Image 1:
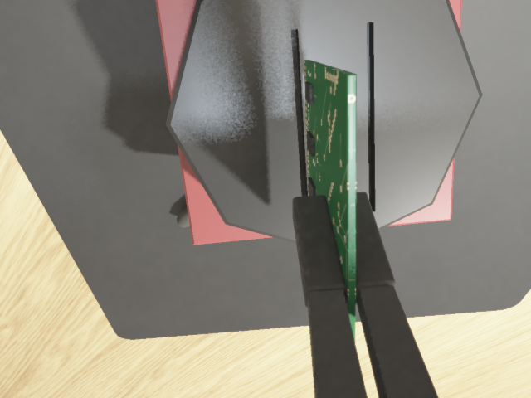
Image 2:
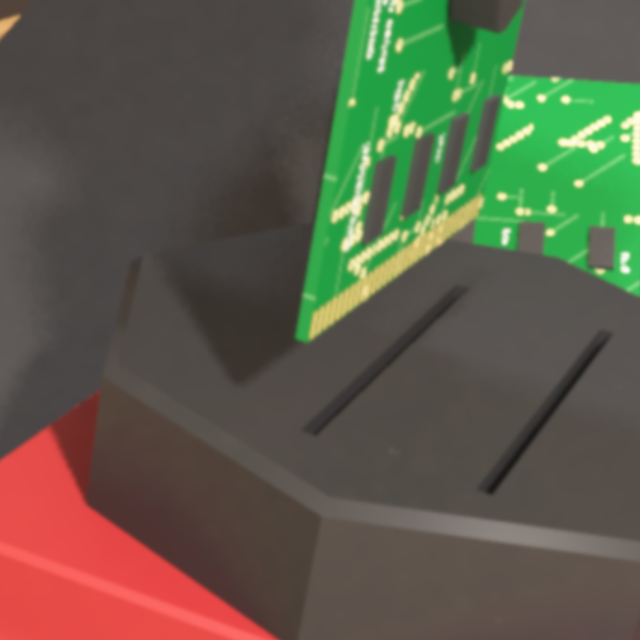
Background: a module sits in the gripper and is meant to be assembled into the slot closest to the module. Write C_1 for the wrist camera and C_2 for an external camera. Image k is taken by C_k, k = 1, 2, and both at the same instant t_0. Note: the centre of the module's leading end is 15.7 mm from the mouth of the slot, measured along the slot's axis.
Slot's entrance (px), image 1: (300, 130)
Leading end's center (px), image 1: (309, 165)
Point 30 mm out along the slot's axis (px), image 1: (312, 150)
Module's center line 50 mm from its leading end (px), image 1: (338, 223)
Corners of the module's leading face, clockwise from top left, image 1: (304, 64), (309, 63), (314, 254), (309, 254)
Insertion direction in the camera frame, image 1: [-0.04, -0.33, 0.94]
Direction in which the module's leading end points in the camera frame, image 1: [-0.04, -0.32, 0.95]
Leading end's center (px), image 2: (397, 271)
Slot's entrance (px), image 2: (393, 351)
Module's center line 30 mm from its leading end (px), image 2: (438, 62)
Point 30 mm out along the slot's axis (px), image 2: (433, 159)
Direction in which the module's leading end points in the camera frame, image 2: [-0.19, 0.89, 0.41]
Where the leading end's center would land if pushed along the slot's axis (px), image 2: (377, 372)
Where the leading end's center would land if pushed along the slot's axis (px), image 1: (303, 153)
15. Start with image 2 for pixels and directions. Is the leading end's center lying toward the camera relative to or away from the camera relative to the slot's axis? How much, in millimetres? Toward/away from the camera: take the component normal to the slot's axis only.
Toward, 8.3 mm
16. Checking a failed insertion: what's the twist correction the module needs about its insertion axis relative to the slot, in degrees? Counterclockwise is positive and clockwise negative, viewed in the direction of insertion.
1.6°
